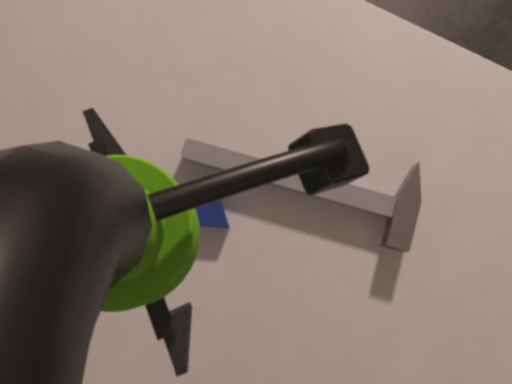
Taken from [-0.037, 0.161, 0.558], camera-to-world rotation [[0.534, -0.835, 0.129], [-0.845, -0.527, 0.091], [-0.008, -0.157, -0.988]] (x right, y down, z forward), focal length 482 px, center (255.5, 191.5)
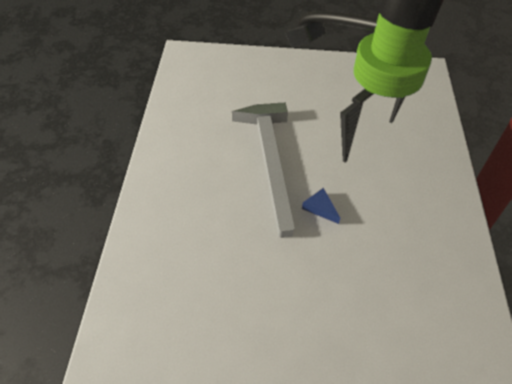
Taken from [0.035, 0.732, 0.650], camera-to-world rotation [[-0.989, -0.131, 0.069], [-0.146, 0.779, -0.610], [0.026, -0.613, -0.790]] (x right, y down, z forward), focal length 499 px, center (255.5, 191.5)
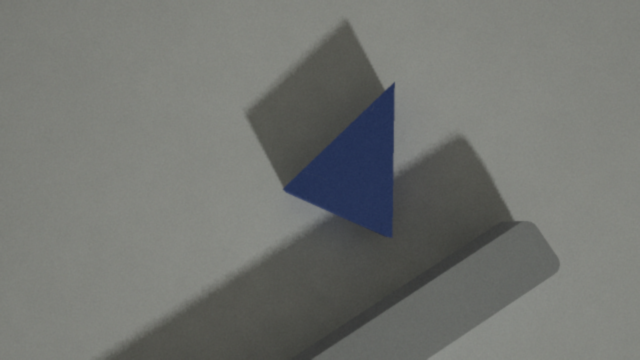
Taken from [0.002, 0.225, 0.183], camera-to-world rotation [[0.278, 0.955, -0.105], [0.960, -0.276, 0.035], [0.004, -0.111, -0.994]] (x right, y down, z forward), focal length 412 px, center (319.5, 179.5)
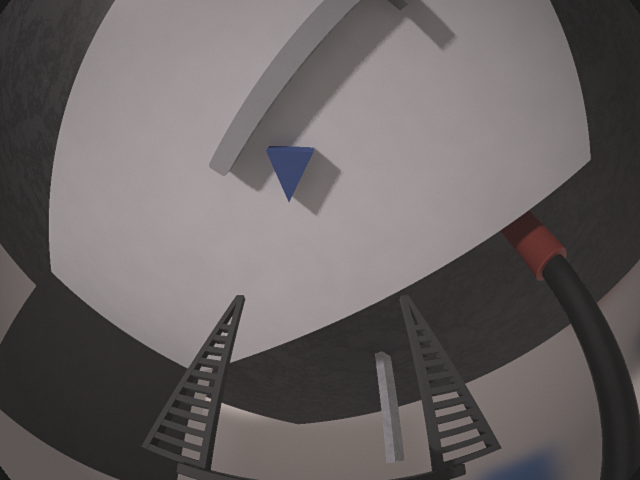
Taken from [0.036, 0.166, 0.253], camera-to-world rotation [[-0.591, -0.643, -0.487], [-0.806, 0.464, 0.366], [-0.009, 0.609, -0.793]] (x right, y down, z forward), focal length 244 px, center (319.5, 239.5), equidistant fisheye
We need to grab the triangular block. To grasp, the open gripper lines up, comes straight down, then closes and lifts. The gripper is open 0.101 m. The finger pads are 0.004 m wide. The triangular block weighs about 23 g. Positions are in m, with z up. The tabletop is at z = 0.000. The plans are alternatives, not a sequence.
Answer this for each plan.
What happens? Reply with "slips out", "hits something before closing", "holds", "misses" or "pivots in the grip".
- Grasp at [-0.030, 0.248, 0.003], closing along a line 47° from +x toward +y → holds
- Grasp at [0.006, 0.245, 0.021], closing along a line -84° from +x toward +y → misses
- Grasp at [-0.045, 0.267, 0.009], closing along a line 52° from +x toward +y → holds
